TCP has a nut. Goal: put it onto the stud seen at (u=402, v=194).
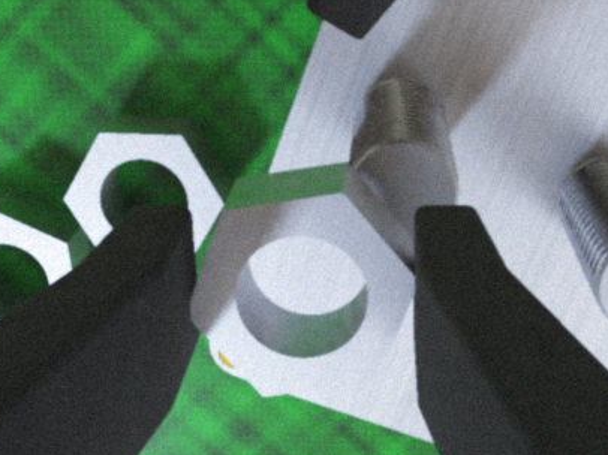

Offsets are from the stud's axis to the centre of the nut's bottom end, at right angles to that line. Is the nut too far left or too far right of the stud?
left

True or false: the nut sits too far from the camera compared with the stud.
True

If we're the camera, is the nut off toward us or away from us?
away from us

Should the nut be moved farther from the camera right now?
No
